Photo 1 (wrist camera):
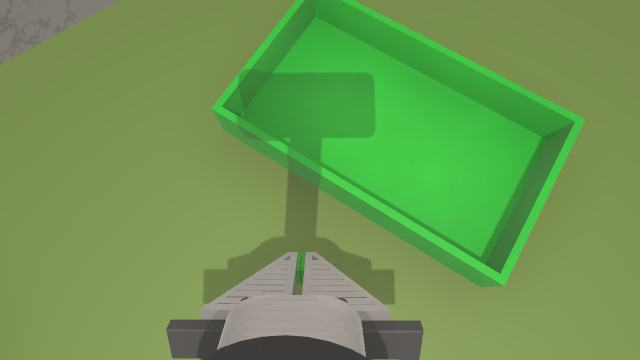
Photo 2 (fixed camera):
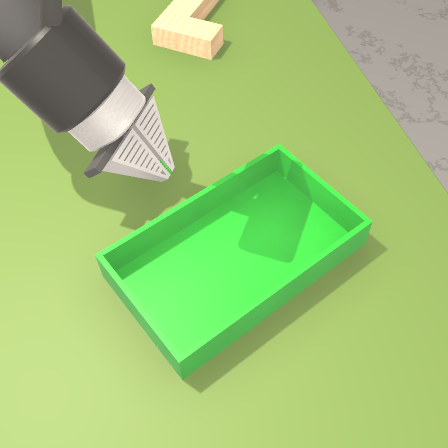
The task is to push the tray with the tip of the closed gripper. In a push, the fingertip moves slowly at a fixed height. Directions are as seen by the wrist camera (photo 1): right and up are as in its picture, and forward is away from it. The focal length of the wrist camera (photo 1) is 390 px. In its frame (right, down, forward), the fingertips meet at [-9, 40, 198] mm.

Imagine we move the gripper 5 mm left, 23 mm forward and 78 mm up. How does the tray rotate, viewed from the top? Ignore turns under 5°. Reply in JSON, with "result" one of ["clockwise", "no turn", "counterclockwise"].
{"result": "clockwise"}
